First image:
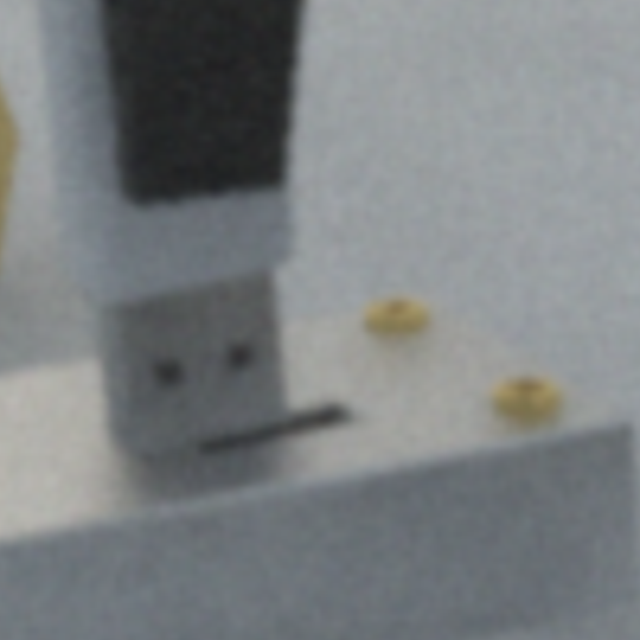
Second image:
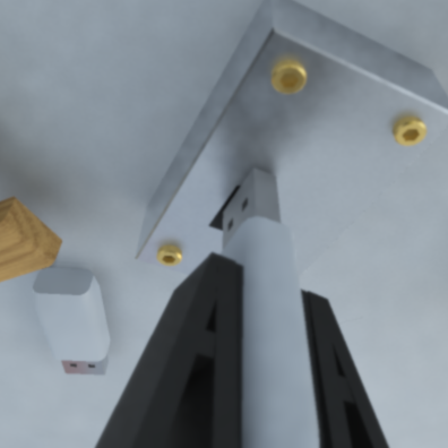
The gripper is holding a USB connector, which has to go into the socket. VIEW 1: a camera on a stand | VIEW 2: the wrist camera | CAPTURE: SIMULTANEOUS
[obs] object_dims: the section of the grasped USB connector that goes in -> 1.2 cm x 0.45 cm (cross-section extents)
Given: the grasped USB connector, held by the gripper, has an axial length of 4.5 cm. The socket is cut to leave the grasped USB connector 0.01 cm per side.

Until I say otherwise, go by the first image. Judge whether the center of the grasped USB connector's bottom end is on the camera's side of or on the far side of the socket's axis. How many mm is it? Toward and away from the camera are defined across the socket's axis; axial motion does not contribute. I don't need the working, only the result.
1.6 mm to the camera's side
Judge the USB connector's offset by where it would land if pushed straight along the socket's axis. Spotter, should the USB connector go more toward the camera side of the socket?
No
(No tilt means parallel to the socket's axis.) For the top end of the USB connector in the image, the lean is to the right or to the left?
left
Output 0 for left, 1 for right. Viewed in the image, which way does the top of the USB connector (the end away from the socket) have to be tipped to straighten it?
1
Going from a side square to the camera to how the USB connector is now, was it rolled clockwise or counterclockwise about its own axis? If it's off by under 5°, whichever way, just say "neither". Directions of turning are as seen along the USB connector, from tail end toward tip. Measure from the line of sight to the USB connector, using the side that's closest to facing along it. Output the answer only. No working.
Counterclockwise
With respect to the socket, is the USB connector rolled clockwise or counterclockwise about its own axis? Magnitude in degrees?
0°
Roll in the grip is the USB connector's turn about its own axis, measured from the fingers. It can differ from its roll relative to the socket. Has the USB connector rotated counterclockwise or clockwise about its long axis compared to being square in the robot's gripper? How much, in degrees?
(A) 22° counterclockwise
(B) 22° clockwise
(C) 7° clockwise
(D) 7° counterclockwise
D
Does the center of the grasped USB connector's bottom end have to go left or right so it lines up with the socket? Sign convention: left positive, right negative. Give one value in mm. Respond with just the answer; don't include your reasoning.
-5.0
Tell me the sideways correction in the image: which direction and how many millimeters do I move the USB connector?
Right, 5.0 mm
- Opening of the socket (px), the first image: (271, 427)
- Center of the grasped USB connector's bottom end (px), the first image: (199, 434)
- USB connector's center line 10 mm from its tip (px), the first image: (185, 297)
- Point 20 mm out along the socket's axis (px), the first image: (256, 150)
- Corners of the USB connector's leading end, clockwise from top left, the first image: (107, 443), (265, 406), (291, 424), (131, 462)
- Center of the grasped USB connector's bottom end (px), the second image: (249, 194)
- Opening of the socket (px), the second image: (234, 210)
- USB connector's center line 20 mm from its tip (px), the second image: (252, 296)
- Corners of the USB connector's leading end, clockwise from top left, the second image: (253, 166), (277, 175), (245, 219), (222, 212)
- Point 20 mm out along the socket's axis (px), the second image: (230, 314)
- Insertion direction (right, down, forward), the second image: [0.01, -0.60, 0.80]
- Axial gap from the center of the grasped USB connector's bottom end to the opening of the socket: 0.4 mm
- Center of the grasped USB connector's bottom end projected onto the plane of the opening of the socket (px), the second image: (249, 192)
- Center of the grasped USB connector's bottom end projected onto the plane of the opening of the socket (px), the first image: (199, 439)
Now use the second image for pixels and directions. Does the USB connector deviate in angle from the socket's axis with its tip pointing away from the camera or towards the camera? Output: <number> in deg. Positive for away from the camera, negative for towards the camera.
2
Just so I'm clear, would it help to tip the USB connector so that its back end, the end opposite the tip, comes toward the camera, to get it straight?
No
